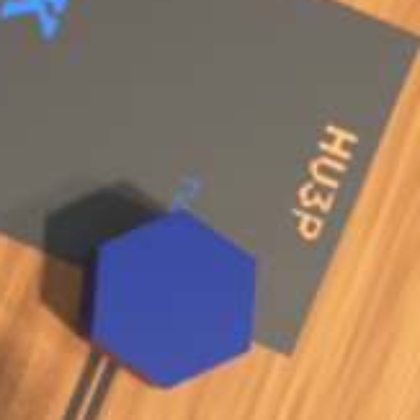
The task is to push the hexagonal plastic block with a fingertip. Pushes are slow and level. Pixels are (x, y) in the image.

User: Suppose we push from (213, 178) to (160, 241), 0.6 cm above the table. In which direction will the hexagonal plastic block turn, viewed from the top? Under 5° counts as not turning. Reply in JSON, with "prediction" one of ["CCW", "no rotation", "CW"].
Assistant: {"prediction": "CCW"}
